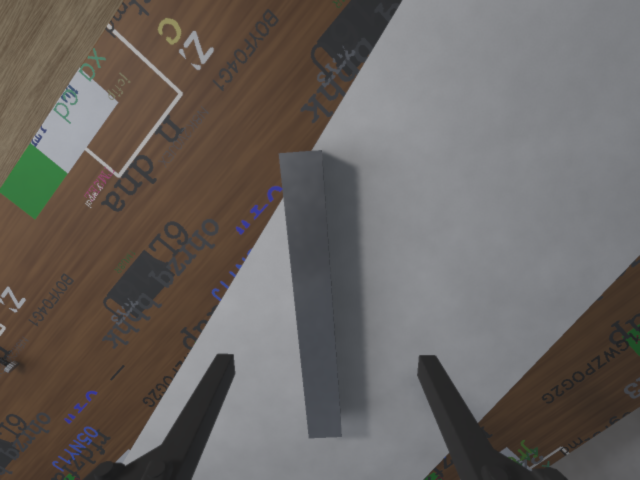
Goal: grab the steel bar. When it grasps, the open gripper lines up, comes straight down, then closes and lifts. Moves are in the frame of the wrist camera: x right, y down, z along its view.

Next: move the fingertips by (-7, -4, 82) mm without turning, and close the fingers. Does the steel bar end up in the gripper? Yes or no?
No
